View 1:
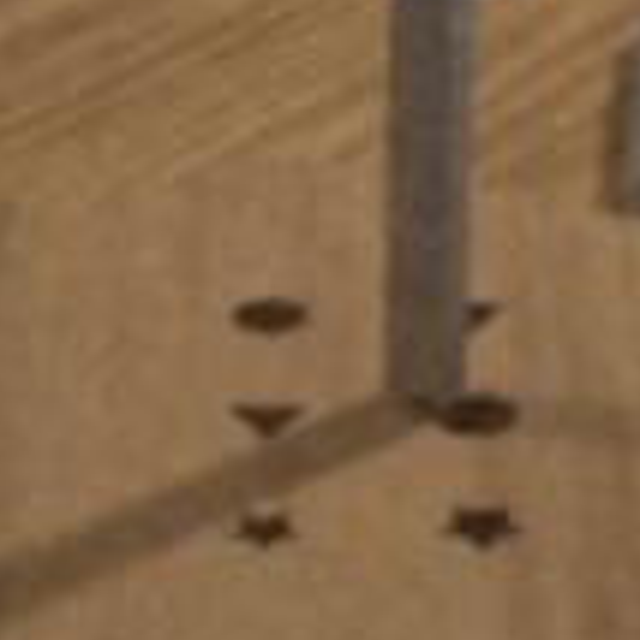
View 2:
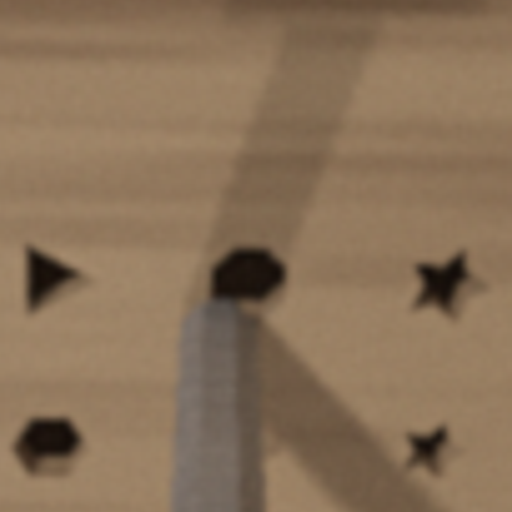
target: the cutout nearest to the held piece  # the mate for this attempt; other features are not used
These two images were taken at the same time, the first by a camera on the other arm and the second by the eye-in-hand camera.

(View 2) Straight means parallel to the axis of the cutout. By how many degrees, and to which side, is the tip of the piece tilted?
2° to the right
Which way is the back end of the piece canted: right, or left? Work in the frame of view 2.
It's canted left.
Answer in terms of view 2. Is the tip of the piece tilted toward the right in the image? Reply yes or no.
yes
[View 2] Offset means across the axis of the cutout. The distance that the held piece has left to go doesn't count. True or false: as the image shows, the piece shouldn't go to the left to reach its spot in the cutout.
True
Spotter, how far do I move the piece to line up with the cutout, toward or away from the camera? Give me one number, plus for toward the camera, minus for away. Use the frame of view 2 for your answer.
+4.1 mm
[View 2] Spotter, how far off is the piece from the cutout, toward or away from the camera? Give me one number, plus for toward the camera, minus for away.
-4.1 mm
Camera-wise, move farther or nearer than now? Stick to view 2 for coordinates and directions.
Nearer
